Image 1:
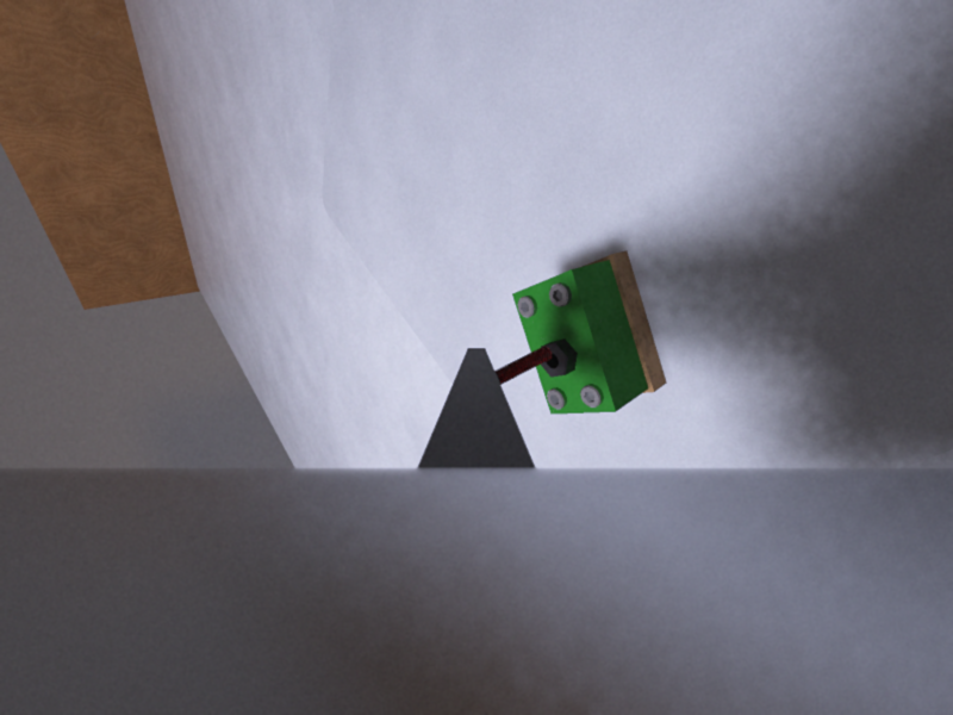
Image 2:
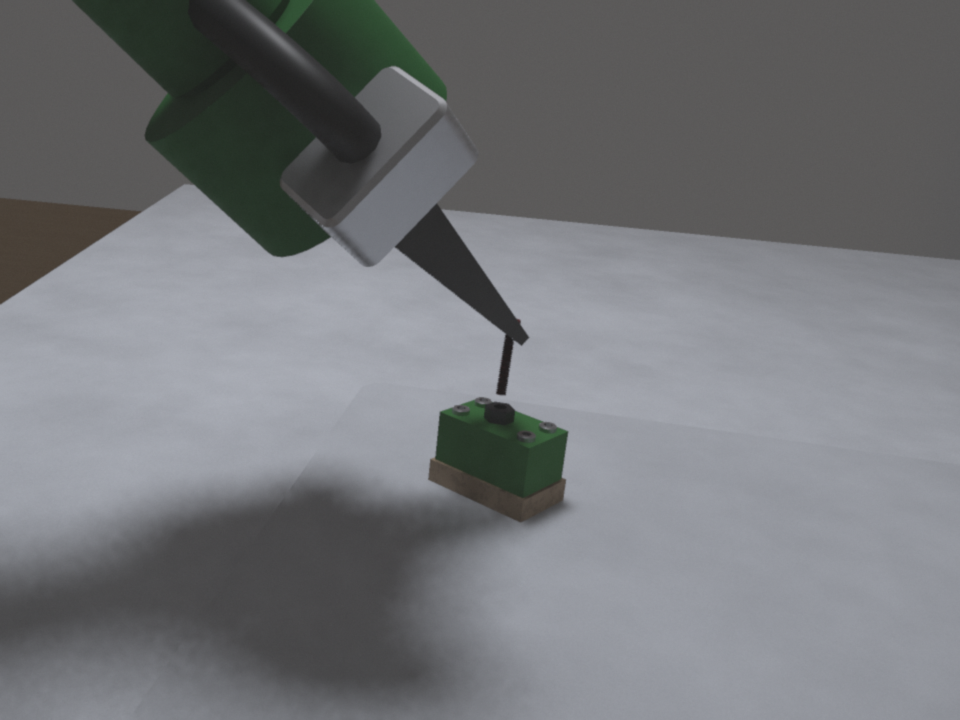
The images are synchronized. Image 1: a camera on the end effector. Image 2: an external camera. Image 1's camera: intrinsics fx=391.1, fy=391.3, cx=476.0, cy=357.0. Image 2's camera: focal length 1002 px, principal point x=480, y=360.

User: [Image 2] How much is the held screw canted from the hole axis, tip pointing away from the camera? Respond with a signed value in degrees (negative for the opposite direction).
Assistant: -10
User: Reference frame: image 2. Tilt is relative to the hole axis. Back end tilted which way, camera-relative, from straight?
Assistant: Away from the camera.
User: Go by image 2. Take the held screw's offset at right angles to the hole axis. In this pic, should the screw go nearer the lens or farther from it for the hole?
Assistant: Farther
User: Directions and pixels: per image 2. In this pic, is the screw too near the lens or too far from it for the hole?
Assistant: Too near
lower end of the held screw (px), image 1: x=546, y=352
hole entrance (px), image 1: x=551, y=360
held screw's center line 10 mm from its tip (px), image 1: x=518, y=367
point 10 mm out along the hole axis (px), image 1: x=529, y=371
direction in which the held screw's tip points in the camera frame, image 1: [0.81, -0.38, 0.46]
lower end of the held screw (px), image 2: x=500, y=394
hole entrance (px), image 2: x=500, y=406
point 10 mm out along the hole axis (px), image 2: x=503, y=381
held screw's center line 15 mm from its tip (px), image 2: x=507, y=353
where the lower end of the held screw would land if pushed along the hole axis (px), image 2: x=498, y=413
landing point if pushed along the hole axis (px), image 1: x=563, y=345
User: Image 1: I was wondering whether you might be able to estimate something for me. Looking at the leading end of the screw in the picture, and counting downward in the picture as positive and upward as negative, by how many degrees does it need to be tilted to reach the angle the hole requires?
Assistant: +3°
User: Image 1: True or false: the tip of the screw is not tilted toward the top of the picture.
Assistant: False
